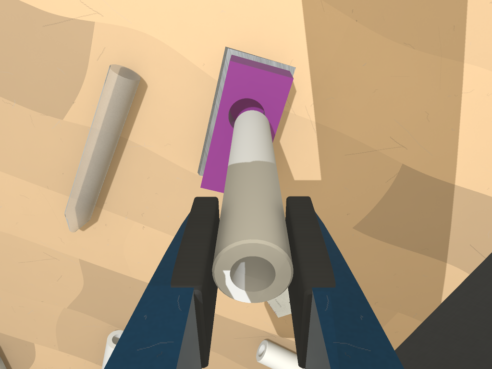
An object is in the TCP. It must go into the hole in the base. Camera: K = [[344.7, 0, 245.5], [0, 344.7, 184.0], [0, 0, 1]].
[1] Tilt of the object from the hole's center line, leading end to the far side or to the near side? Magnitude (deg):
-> 3 degrees to the far side
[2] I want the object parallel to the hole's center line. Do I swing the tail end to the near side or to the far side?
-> Far side
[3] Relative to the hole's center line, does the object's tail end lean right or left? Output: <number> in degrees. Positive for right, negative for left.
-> 0
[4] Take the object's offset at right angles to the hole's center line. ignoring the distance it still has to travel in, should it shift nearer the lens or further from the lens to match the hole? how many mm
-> nearer the lens, 2.2 mm
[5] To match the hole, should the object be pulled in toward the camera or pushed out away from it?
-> Pulled in
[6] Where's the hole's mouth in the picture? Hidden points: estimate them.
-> (246, 116)
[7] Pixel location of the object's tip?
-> (251, 128)
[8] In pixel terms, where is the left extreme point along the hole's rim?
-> (228, 116)
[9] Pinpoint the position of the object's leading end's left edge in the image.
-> (234, 127)
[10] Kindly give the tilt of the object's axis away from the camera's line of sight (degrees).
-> 17
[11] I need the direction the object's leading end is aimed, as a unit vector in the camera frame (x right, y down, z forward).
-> [0.01, -0.44, 0.90]
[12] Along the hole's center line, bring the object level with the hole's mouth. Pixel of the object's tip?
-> (251, 121)
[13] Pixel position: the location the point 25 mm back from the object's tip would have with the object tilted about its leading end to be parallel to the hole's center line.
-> (252, 149)
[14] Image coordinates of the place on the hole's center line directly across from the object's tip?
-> (246, 123)
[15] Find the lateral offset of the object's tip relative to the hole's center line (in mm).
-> 3.3
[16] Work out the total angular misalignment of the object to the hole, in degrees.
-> 3
